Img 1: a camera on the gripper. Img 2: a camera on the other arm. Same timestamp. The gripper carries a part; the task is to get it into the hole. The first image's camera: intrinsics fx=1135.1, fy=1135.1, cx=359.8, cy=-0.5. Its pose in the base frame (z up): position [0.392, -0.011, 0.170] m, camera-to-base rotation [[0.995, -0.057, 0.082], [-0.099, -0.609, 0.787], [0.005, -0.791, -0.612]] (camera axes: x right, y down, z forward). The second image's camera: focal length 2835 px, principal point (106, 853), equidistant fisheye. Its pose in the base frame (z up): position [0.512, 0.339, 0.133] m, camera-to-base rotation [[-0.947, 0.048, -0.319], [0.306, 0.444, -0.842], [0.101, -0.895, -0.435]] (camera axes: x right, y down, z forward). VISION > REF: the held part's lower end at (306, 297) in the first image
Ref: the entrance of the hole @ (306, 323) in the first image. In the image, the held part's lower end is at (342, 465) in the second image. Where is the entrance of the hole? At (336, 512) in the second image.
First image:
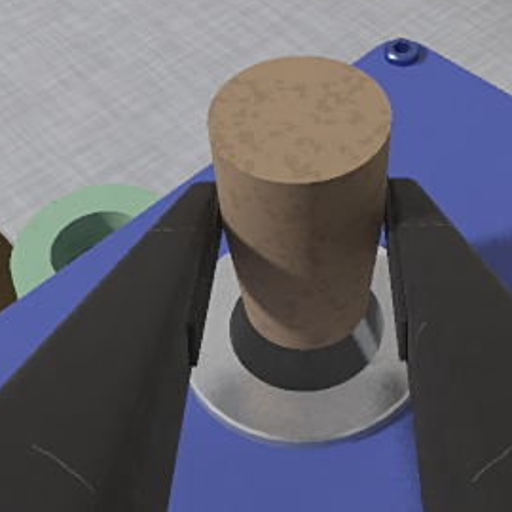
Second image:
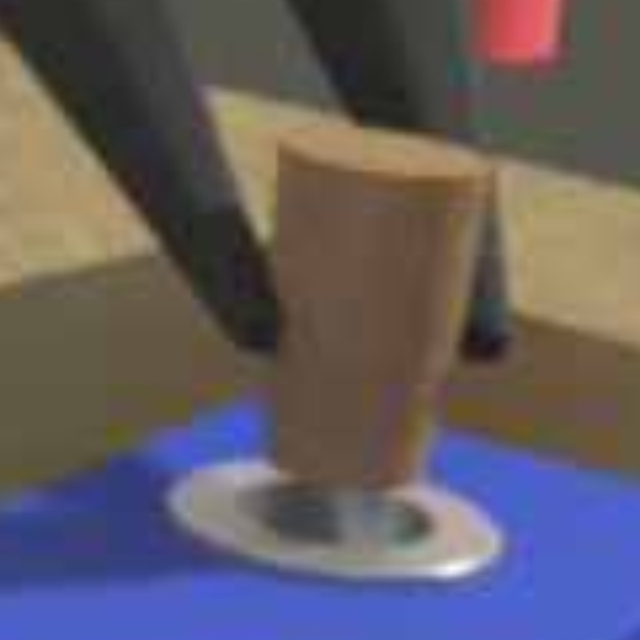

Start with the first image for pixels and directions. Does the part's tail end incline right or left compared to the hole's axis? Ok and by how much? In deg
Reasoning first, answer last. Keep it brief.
Tip at (306, 297)
30 mm back along its center line: (300, 135)
If it were straight, that would be at (300, 135)
The difference has a component of 0.1 px right
At about 8.54 px/mm, that's 0.1 / 8.54 = 0.0 mm
Its tail end leans asin(0.0 / 30) = 0° that way
Answer: 0°

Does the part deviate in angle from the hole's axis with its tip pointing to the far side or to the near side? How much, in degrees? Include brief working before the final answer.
If it were straight, the part would be seen about 38° from end-on
It's seen about 38° from end-on
Its tail end leans 38 - 38 = 0°
Answer: 0°

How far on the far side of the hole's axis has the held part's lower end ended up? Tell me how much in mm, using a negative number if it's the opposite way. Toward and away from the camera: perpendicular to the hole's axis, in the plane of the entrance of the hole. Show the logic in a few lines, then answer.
The first image: tip at (306, 297), hole at (306, 323)
The second image: tip at (342, 465), hole at (336, 512)
Let g be the gap along the axis, d the offset away from the first image's camera, and s the offset to the right in the first image
s ≈ 0.1 mm
In the first image it looks 3.4 mm out along the axis: 0.59 g + 0.8 d = 3.4
In the second image it looks 4.9 mm out along the axis: 0.95 g - 0.29 d - 0.12 s = 4.9
Solving: g = 5.3 mm, d = 0.4 mm
Answer: 0.4

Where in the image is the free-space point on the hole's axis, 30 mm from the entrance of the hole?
(300, 169)

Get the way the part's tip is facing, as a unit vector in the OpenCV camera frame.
[-0.01, 0.79, 0.61]

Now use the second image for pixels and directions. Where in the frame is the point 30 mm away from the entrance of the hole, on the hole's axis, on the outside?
(374, 232)

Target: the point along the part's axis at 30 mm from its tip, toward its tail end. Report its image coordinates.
(381, 182)

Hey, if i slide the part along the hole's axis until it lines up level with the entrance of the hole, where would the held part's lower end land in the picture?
(336, 513)

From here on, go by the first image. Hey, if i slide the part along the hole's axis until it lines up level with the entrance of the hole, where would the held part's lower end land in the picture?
(307, 321)
